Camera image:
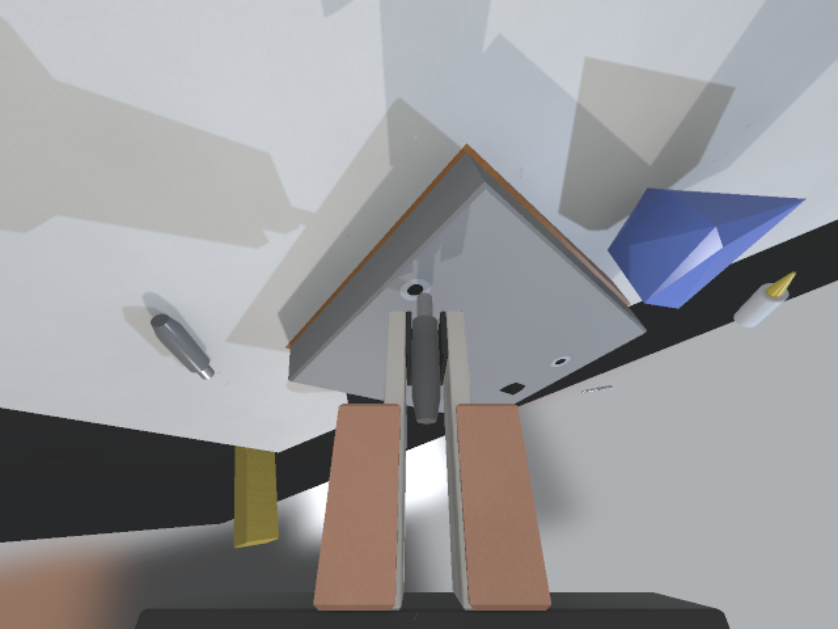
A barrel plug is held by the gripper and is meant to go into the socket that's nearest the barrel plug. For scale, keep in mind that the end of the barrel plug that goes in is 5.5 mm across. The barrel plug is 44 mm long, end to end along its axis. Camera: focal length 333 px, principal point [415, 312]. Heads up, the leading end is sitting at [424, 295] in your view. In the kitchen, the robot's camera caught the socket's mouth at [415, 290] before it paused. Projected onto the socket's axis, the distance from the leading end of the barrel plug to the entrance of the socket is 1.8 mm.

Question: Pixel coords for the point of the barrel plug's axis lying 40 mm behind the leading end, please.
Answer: [426, 407]
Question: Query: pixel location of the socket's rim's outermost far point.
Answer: [416, 295]
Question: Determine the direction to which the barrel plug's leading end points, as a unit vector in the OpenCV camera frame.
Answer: [0.00, -0.84, 0.55]
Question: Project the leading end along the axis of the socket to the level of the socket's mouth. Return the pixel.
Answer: [423, 292]
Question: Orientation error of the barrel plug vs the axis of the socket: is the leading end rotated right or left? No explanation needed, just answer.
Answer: Right
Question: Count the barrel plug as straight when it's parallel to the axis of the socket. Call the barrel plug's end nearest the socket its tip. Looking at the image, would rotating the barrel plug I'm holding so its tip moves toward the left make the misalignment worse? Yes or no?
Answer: No
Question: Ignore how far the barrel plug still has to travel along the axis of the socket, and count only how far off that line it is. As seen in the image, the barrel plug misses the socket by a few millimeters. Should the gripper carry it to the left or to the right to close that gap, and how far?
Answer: To the left, 2.6 mm
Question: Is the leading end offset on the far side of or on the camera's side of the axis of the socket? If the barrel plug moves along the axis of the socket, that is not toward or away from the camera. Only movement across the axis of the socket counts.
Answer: Far side
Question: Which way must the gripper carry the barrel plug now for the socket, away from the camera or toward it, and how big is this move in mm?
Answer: Toward the camera, 2.3 mm.
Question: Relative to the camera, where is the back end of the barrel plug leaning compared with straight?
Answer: Away from the camera
